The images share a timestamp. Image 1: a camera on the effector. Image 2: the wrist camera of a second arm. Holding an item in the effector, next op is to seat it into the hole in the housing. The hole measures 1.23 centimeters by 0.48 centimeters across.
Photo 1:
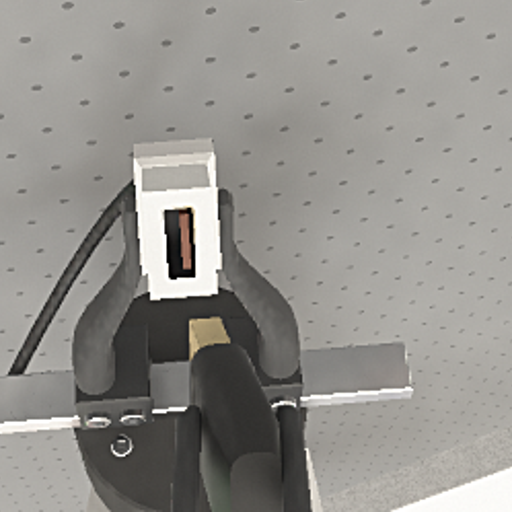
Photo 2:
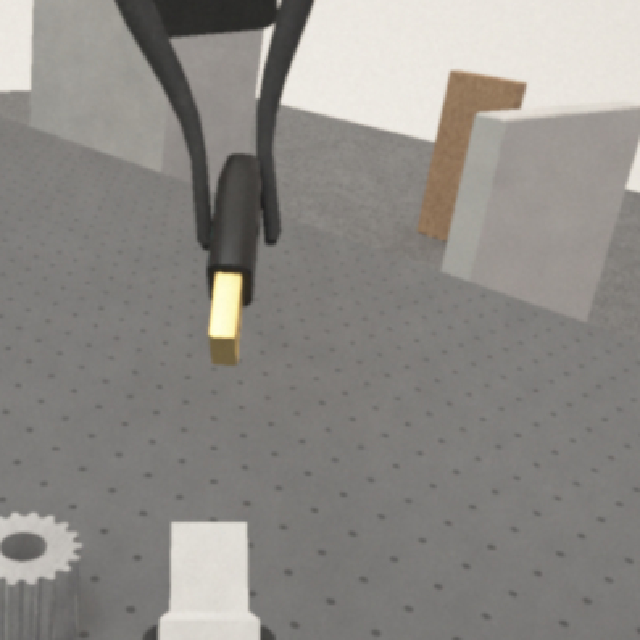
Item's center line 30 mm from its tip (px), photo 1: [245, 469]
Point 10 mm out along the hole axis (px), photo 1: [182, 267]
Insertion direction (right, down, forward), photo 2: [-0.01, 0.92, -0.38]
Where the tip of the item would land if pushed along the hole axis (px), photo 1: [196, 275]
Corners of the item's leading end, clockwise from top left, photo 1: [189, 319], [220, 316], [221, 396], [190, 399]
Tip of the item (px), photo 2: [222, 352]
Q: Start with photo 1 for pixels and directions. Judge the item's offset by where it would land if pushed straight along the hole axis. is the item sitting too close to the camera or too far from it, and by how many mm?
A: too far from the camera, 6 mm
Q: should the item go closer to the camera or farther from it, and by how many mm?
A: closer to the camera, 6 mm
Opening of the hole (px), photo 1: [180, 243]
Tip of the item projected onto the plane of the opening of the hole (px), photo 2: [224, 526]
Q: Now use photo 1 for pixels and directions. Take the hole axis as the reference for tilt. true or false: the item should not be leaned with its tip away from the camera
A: true
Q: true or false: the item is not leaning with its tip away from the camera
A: false
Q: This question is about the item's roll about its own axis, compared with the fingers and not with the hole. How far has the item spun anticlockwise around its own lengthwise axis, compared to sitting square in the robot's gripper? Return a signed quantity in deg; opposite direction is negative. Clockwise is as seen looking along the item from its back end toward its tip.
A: -1
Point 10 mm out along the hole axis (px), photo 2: [209, 471]
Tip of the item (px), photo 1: [205, 357]
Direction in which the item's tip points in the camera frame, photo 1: [-0.16, -0.14, 0.98]
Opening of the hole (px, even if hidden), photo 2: [209, 532]
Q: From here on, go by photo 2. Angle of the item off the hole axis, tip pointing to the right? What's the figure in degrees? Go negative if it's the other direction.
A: -6
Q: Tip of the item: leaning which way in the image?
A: Left
